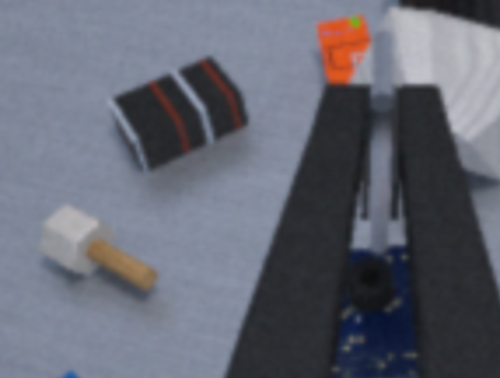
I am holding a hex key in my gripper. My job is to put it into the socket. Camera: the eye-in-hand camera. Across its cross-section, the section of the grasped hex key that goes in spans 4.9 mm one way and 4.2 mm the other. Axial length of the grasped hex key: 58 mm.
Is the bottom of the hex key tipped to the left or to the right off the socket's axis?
Left
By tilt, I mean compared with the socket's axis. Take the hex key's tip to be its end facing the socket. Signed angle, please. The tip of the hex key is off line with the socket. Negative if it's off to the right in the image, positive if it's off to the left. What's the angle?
7°
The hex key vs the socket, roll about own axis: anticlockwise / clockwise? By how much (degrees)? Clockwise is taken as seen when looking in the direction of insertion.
Can't tell exactly from this view: somewhere between 43° clockwise and 7° anticlockwise. A closer look or another angle would help.
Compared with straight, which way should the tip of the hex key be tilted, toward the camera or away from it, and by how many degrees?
Away from the camera, 3°
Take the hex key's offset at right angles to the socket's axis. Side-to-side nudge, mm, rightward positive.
-3.5 mm
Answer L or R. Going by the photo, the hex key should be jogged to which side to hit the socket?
L
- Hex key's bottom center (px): [378, 246]
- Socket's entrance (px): [368, 275]
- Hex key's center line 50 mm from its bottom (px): [383, 69]
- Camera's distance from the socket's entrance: 22.7 cm
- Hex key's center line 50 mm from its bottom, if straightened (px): [353, 81]
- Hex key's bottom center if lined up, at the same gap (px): [364, 249]
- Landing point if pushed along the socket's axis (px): [382, 272]
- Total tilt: 8°
